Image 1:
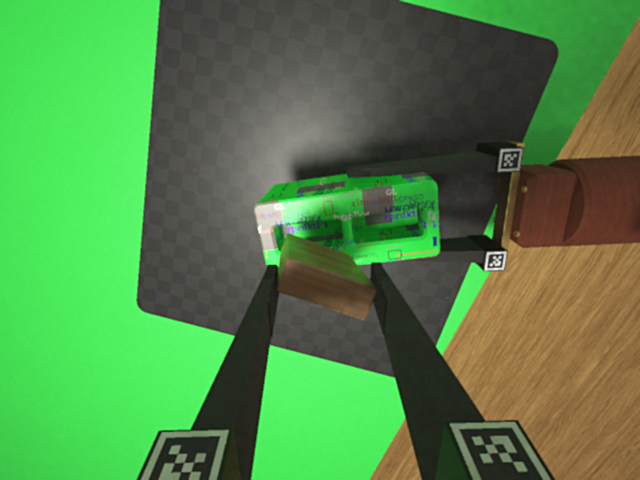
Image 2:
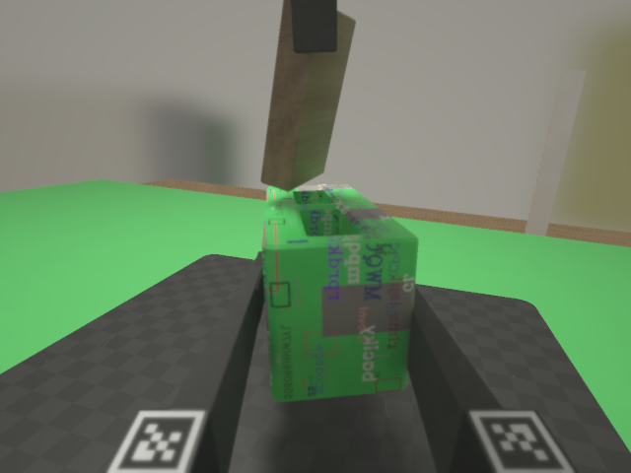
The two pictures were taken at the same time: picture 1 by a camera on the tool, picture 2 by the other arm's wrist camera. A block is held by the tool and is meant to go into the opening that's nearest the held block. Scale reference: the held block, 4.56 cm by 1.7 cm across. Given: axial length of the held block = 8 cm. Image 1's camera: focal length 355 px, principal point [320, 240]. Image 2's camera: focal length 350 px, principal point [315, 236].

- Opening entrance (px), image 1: [308, 237]
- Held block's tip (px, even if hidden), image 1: [314, 255]
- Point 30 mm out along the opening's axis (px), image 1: [302, 254]
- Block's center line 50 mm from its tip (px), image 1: [321, 273]
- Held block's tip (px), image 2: [294, 177]
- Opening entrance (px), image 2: [312, 194]
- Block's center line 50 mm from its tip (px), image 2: [311, 80]
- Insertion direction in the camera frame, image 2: [0.01, 0.96, 0.30]
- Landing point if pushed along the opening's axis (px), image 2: [295, 196]
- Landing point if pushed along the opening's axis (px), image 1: [316, 249]
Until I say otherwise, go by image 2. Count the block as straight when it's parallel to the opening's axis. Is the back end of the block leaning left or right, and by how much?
Right, 11°
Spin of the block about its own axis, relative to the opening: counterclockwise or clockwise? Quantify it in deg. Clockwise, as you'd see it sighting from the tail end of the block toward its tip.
Clockwise, 30 degrees
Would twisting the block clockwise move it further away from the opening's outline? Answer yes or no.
Yes
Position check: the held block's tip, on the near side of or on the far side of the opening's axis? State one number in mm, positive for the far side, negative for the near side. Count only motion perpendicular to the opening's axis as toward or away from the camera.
-4.5
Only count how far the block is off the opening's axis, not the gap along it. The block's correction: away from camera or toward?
Away from the camera.
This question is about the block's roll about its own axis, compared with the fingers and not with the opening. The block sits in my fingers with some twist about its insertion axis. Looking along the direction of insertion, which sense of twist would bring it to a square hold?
Counterclockwise
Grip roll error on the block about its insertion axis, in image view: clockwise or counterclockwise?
clockwise
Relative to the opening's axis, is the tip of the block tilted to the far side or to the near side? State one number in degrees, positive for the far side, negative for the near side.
11
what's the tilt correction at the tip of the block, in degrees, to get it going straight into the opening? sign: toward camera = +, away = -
+11°
